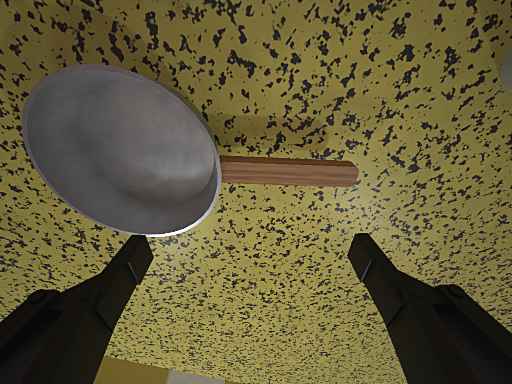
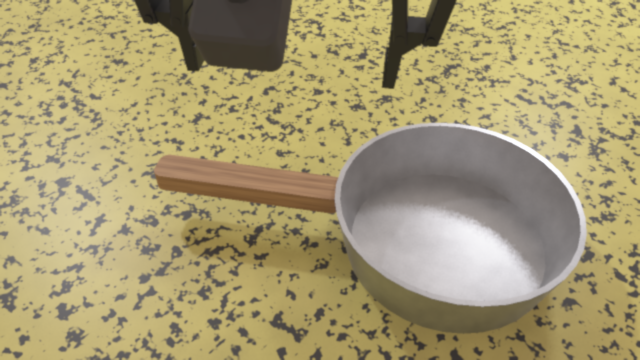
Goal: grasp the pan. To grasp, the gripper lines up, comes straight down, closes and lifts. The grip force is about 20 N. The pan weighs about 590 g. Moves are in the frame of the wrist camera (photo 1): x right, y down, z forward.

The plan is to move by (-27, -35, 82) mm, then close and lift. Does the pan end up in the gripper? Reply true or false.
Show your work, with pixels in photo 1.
Open fingertips: (167, 182) and (278, 182)
Their height above the table: 50 mm
Way in: clear.
Between the pads: nothing. They close 4 mm short of it.
Answer: false

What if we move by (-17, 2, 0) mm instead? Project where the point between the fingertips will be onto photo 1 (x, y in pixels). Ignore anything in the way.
(217, 249)

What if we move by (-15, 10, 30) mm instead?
(229, 249)

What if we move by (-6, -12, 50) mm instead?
(245, 211)

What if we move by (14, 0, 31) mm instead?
(274, 232)
